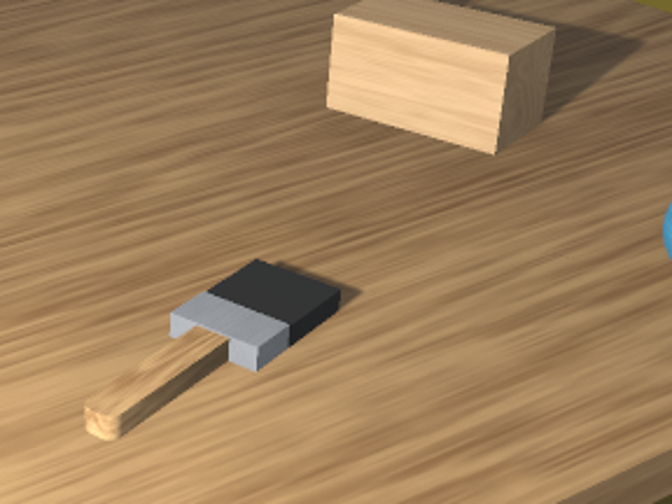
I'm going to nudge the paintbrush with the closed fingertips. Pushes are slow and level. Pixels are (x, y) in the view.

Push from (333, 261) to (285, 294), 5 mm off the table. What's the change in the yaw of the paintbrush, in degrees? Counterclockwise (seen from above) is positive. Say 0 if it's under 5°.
0

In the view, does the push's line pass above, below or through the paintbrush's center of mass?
Through it

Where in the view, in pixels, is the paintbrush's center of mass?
(221, 335)

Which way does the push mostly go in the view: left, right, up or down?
left
